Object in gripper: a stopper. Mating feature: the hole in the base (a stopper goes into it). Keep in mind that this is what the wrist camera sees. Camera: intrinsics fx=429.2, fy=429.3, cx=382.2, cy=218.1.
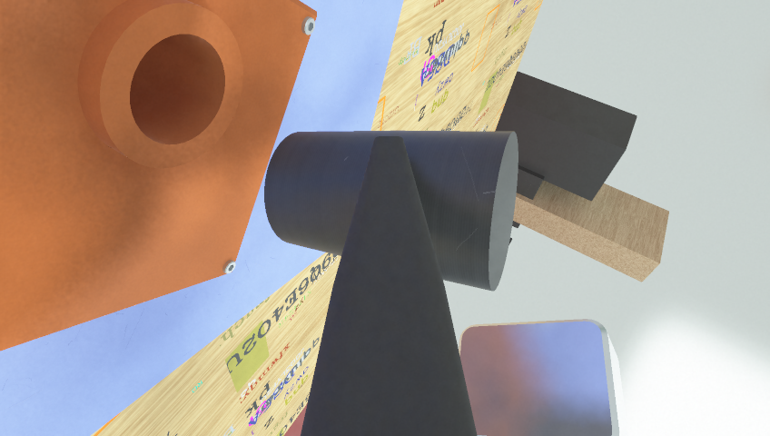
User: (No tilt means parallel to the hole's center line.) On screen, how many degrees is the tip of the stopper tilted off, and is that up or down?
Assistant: 18°, down
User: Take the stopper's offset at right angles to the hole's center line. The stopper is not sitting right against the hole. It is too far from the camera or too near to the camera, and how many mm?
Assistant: Too far from the camera, by 1.1 mm.
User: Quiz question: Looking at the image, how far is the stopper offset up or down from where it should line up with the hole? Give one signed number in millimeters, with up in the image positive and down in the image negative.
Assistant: -6.7 mm
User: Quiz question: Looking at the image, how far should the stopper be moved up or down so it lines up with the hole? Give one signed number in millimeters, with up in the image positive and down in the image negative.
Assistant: +6.7 mm
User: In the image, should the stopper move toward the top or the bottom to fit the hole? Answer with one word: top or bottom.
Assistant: top
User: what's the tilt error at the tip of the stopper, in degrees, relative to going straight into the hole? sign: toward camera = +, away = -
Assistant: -8°
